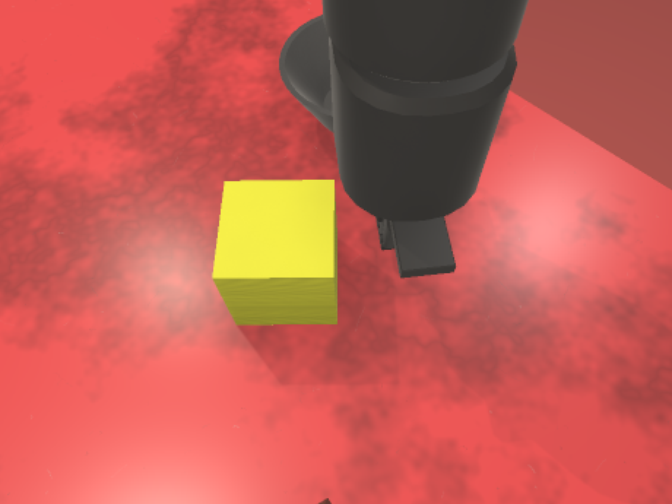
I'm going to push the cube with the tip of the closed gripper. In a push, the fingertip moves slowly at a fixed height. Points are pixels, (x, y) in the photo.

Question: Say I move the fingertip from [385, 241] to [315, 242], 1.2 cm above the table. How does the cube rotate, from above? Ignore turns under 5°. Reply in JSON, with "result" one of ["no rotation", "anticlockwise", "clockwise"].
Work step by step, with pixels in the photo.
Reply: In the photo, it goes mostly left.
The center of mass is at [283, 255]. Projected to the push's height, it's at [286, 269].
The push's line passes above the center of mass.
Pushing left, above the center of mass, turns it counterclockwise.
Answer: {"result": "anticlockwise"}
